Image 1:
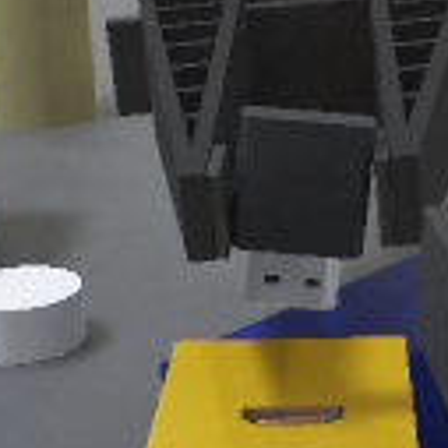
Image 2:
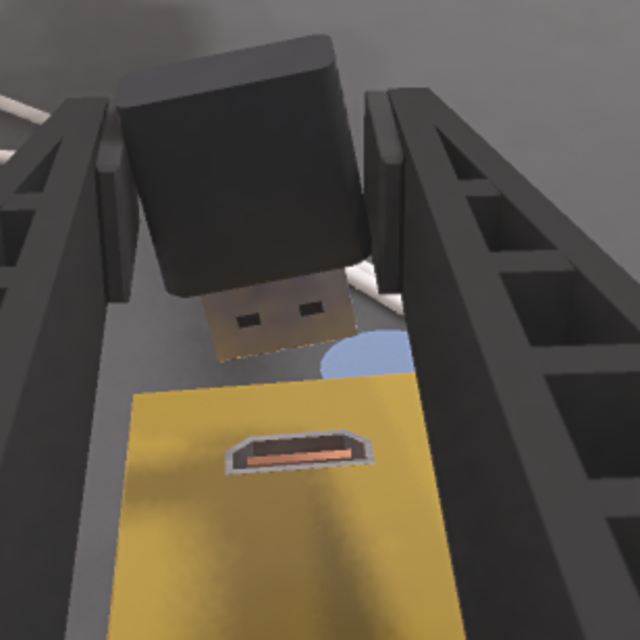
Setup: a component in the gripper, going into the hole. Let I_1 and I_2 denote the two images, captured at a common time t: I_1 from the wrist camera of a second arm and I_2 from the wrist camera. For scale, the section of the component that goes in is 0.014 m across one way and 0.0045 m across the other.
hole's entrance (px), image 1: (292, 415)
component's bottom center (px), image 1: (290, 303)
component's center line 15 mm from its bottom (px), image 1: (299, 210)
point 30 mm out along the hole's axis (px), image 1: (285, 232)
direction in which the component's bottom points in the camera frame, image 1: [-0.06, 0.94, 0.33]
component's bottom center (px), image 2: (287, 337)
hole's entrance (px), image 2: (298, 451)
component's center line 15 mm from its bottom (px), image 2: (256, 208)
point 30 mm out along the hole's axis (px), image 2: (278, 201)
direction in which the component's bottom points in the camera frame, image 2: [0.20, 0.86, 0.46]
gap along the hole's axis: 17.1 mm
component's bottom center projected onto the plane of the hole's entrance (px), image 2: (298, 477)
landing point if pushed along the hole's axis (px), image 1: (294, 404)
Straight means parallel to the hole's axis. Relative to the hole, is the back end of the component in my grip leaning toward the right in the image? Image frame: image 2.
No
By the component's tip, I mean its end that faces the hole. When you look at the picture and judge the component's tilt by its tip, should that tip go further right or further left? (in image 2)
The tip should go further left.
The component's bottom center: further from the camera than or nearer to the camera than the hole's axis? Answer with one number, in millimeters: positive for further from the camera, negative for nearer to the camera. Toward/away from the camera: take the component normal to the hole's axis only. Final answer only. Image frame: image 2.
-4.4
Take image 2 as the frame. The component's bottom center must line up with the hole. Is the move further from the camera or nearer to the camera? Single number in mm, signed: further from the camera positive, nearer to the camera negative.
4.4
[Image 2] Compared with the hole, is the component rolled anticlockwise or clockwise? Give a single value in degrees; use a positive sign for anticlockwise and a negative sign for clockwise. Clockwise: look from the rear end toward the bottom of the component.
0
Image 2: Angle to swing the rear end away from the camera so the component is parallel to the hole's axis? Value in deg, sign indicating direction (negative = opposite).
2
